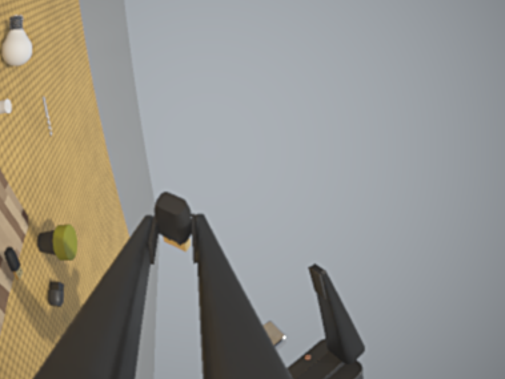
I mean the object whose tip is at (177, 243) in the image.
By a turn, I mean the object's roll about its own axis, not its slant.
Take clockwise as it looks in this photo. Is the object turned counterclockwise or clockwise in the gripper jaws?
Clockwise
